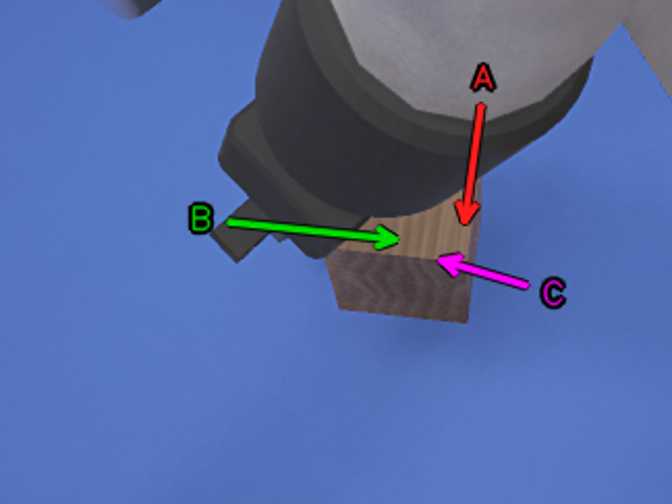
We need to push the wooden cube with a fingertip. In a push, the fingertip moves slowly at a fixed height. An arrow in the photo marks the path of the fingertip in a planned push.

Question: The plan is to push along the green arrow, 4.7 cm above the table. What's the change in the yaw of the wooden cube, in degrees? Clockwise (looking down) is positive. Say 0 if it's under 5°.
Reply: -40
